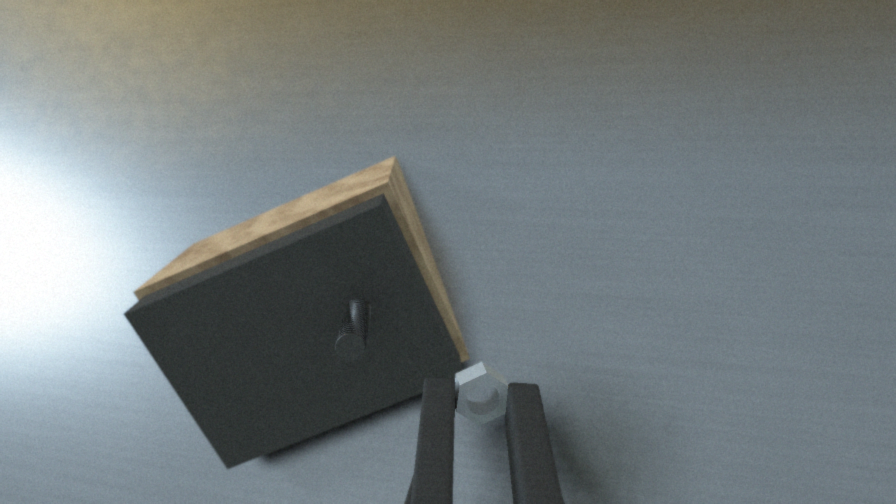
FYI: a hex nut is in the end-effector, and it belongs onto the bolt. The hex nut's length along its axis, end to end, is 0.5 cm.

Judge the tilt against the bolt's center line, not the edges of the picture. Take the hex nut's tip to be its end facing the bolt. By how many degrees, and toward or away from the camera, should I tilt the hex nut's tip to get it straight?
4 degrees, toward the camera.

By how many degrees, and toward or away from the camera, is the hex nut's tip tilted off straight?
4 degrees, away from the camera.

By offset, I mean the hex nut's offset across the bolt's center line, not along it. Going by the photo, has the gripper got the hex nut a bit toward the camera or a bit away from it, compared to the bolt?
A bit away from the camera, 7.9 mm.

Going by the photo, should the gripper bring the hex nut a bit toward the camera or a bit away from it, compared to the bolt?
A bit toward the camera, 7.9 mm.

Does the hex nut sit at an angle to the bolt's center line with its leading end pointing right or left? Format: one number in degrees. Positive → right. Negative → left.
-5

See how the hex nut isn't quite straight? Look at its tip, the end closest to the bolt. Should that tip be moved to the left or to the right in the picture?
Right

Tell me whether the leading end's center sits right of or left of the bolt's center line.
Right

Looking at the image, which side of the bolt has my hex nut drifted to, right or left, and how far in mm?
Right, 25.0 mm
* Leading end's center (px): (477, 386)
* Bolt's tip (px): (350, 347)
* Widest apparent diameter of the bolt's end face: 30 px
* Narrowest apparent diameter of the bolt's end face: 27 px
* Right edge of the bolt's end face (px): (365, 347)
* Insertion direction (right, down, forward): [-0.04, -0.31, 0.95]
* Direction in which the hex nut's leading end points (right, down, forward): [-0.14, -0.25, 0.96]

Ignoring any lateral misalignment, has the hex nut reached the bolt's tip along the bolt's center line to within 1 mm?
Yes
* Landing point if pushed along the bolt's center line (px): (477, 384)
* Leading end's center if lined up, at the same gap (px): (349, 349)
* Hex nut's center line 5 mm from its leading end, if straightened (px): (480, 400)
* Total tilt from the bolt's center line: 7 degrees
